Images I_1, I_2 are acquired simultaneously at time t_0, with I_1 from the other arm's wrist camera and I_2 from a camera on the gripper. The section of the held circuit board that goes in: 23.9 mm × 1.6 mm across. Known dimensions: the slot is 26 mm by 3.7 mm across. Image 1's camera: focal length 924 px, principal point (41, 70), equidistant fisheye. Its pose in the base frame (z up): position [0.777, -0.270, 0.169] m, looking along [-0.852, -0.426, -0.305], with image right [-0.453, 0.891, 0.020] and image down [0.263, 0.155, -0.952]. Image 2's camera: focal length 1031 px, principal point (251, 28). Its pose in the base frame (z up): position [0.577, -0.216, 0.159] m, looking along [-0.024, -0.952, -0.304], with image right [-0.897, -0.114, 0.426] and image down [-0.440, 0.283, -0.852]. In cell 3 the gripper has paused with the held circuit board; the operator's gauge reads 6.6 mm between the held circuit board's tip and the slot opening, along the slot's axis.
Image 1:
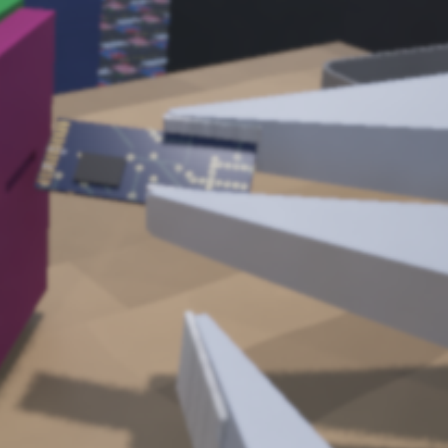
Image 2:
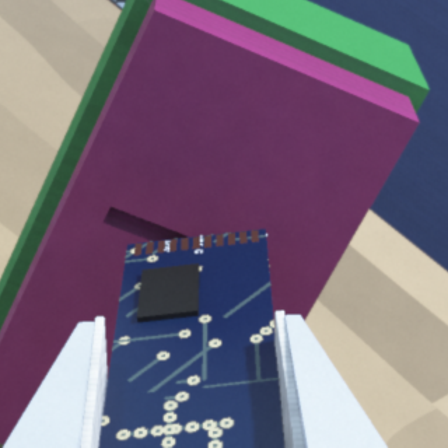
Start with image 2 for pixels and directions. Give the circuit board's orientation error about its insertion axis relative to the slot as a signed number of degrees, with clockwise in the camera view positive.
-32°

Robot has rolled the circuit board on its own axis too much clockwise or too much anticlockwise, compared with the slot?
anticlockwise

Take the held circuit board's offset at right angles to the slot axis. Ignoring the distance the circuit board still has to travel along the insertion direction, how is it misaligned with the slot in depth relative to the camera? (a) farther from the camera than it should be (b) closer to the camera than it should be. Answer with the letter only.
b

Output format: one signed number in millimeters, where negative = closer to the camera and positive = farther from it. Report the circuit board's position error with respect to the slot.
-4

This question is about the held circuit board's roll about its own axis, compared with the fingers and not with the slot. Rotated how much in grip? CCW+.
+7°

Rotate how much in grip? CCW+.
-7°

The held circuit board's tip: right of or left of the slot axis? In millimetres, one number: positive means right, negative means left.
4
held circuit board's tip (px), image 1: (46, 152)
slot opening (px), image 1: (21, 170)
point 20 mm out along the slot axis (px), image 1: (90, 180)
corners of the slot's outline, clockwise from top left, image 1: (35, 147), (35, 159), (5, 195), (5, 183)
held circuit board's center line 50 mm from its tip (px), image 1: (226, 176)
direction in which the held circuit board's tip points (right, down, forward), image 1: [-0.95, -0.11, 0.28]
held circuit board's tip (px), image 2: (197, 239)
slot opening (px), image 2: (173, 240)
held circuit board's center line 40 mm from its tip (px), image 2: (192, 399)
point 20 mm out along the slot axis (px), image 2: (169, 307)
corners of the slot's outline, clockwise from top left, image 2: (110, 206), (243, 257), (235, 273), (102, 222)
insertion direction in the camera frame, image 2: [-0.03, -0.35, 0.94]
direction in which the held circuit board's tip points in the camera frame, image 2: [-0.03, -0.35, 0.94]
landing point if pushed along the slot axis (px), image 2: (197, 219)
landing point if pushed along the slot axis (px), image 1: (24, 149)
